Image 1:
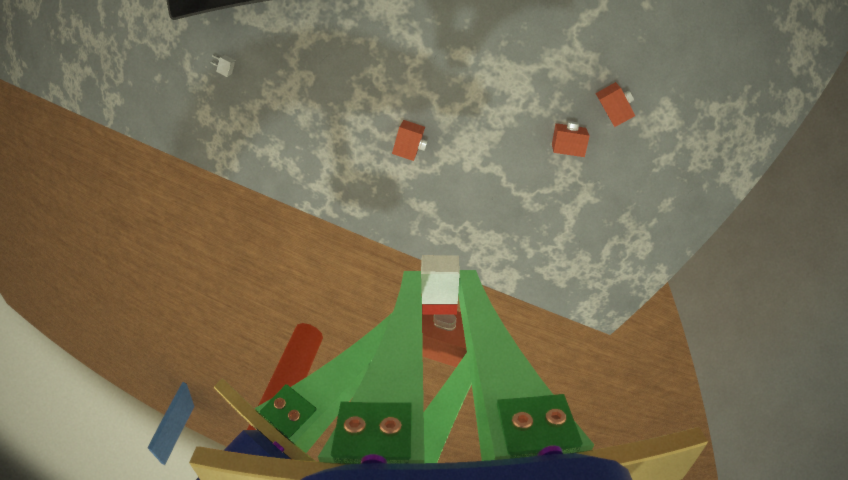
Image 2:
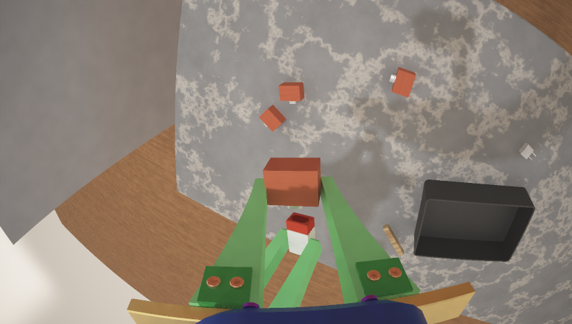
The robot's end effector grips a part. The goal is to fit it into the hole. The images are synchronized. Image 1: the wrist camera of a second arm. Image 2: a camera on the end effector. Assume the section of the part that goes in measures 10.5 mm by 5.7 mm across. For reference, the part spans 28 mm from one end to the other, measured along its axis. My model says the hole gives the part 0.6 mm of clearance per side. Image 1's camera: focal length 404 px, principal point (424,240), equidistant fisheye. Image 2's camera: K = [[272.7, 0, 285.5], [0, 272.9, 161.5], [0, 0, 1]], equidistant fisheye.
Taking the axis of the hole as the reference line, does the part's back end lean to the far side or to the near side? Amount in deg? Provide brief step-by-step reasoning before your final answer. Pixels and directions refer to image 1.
Tip at (445,316)
20 mm back along its center line: (444,339)
If it were straight, that would be at (444,340)
The difference has a component of 1.0 px to the far side
At about 1.73 px/mm, that's 1.0 / 1.73 = 0.6 mm
Its back end leans asin(0.6 / 20) = 2° that way, so its tip points to the near side
Final answer: 2 deg to the far side

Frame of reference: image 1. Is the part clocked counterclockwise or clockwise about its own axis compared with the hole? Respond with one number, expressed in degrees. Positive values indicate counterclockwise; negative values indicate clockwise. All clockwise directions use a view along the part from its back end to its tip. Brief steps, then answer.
Across its tip, its midline runs from (434,313) to (455,320)
Matched to the hole, that would run from (434,316) to (456,317)
So it's rolled about 19° counterclockwise
Final answer: 19

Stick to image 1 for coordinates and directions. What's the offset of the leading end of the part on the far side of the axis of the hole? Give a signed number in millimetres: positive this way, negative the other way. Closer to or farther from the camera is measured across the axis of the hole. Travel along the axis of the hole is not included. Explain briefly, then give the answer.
Image 1: tip at (445,316), hole at (439,305)
Image 2: tip at (295,206), hole at (300,218)
Let g be the gap along the axis, d the offset away from image 1's camera, and s the offset to the right in image 1
s ≈ 2.4 mm
In image 1 it looks 5.0 mm out along the axis: 0.59 g - 0.81 d + 0.01 s = 5.0
In image 2 it looks 7.2 mm out along the axis: 0.8 g + 0.52 d + 0.3 s = 7.2
Solving: g = 8.2 mm, d = -0.2 mm
Final answer: -0.2

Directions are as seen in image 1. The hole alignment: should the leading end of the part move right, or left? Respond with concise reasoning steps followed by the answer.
Tip at (445,316), hole at (439,305)
Gap along the axis ≈ 8.2 mm
Pushed straight in, it lands at (445,306)
Its miss has a component of 5.6 px right
Scale that way ≈ 2.31 px/mm
Offset = 5.6 / 2.31 = 2.4 mm
Final answer: left

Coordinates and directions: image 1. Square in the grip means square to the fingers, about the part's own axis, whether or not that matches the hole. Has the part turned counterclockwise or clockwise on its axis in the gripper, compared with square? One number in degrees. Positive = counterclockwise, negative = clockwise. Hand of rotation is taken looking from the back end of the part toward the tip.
-13

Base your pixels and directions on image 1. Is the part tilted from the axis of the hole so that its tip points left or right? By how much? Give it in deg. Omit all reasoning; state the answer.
0 deg

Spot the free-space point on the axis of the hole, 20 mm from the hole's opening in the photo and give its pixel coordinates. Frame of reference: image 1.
(439,330)

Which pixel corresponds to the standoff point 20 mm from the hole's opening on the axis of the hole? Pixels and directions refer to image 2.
(297,190)

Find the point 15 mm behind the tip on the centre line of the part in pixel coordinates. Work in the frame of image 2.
(293,184)

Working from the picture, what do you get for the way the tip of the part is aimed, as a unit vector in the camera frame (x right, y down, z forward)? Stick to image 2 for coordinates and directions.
[0.08, 0.92, 0.39]

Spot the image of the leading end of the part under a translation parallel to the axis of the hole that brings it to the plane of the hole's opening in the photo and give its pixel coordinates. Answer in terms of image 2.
(296,217)
